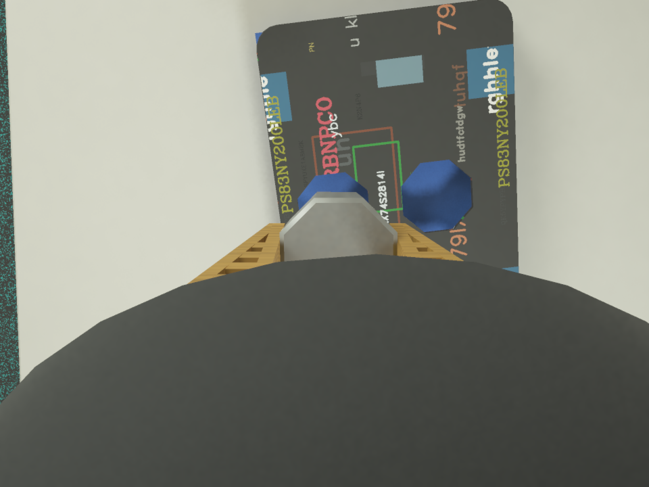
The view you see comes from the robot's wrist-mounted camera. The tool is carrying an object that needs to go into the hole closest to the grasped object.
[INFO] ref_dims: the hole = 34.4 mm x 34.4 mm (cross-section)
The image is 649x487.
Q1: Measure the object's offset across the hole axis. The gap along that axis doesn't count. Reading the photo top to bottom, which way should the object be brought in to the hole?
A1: Toward the bottom
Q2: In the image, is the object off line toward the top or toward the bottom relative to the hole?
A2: Toward the top
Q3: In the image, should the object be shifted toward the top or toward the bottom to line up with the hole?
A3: Toward the bottom
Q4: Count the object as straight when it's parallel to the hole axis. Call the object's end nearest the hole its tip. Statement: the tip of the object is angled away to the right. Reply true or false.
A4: true
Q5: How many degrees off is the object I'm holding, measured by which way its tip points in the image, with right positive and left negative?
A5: 2°
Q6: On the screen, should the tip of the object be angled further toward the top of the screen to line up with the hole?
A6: Yes
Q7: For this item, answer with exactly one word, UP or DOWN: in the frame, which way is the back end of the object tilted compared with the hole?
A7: UP
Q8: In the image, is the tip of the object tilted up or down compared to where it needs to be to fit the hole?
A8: down
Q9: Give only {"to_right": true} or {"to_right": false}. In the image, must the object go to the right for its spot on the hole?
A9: {"to_right": true}
